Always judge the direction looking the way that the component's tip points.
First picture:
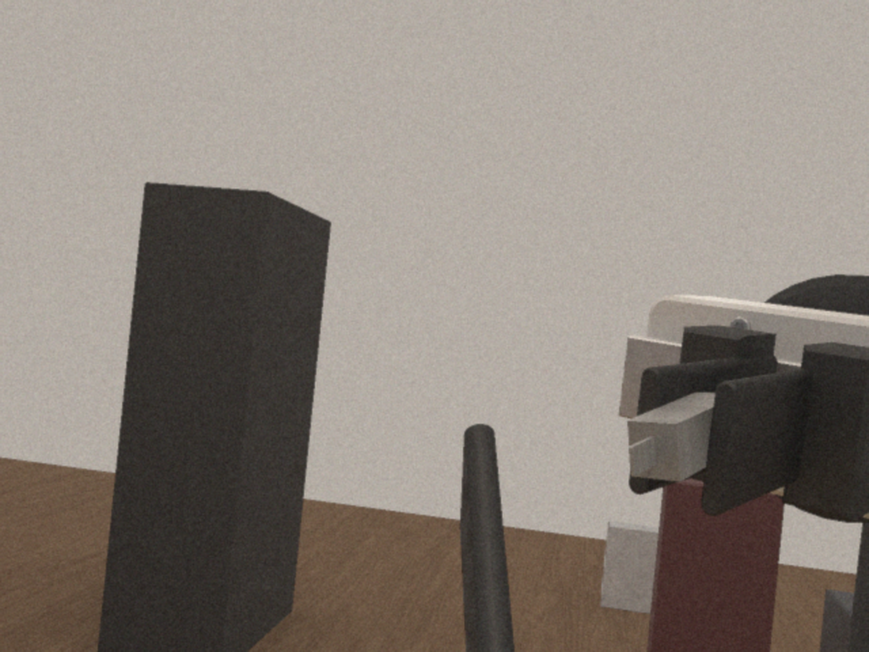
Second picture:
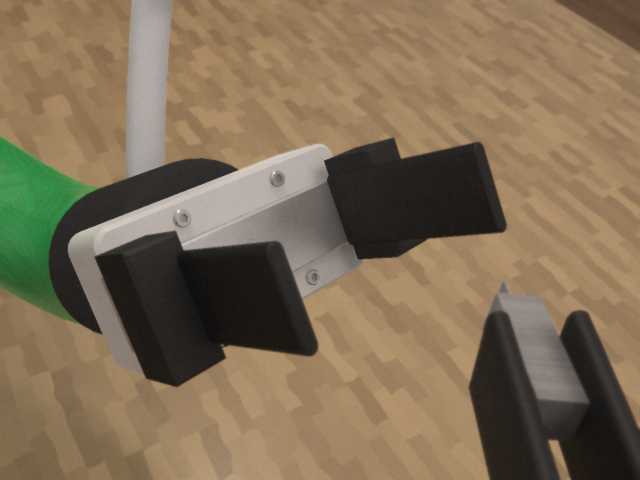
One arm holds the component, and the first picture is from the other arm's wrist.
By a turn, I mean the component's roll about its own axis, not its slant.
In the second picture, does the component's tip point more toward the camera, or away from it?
away
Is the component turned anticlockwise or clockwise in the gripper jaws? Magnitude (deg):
clockwise, 9°
